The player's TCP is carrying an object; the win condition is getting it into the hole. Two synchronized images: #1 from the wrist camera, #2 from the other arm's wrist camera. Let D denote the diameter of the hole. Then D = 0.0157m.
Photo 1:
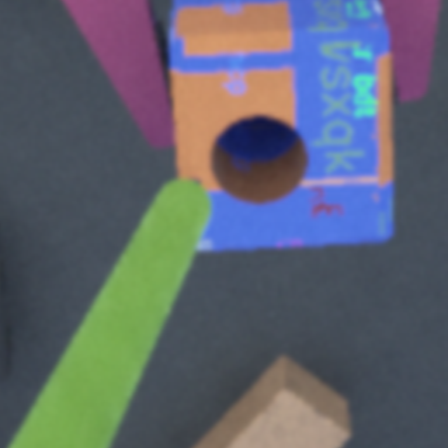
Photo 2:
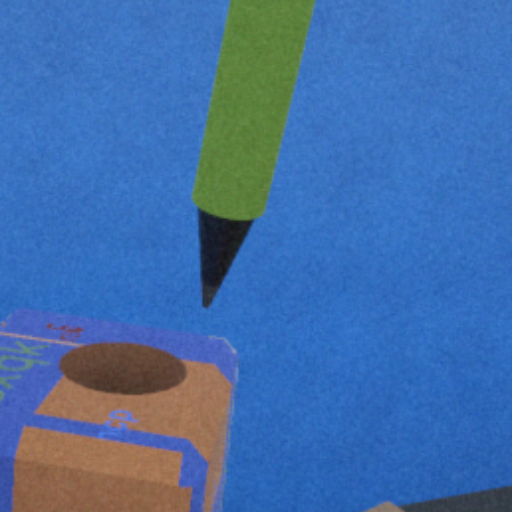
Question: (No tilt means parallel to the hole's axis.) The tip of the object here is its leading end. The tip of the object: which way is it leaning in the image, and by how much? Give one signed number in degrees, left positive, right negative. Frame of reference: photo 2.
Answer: 5°
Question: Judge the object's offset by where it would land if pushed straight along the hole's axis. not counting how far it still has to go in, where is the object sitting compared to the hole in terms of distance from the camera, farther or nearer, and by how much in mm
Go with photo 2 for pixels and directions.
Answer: nearer, 3.5 mm
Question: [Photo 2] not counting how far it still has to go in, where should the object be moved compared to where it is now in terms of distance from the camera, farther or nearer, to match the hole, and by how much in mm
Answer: farther, 3.5 mm
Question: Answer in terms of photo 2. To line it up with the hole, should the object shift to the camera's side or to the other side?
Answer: the other side
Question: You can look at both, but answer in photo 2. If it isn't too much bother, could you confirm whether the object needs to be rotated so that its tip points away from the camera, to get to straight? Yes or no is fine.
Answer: No
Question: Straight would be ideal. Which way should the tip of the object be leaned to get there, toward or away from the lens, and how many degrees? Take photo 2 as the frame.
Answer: Toward the lens, 12°
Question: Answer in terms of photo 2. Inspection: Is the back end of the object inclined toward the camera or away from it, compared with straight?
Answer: The back end is inclined 12° toward the camera.
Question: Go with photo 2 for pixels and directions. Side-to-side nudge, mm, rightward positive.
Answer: -9.1 mm
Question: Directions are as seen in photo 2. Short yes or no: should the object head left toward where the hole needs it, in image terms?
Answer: Yes
